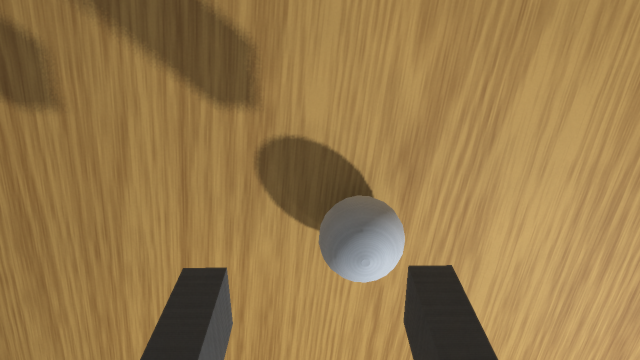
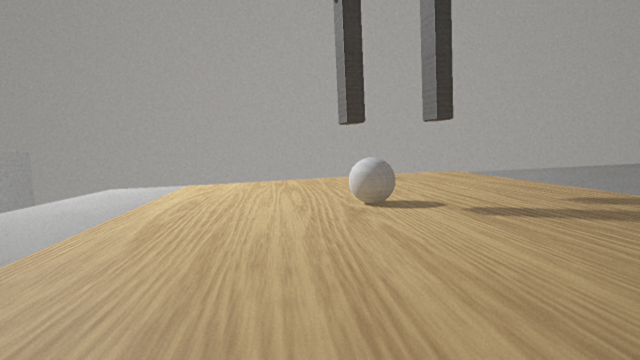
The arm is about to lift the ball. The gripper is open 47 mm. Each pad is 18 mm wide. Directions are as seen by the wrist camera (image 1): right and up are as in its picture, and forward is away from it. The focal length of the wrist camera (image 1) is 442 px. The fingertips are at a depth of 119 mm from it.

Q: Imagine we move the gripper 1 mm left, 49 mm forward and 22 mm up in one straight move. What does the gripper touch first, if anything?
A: The ball

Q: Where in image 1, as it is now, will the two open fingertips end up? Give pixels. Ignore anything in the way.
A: (255, 204) and (378, 202)

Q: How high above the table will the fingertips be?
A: -3 mm

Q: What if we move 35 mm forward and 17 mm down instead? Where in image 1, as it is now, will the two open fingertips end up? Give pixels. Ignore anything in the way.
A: (251, 316) and (385, 315)
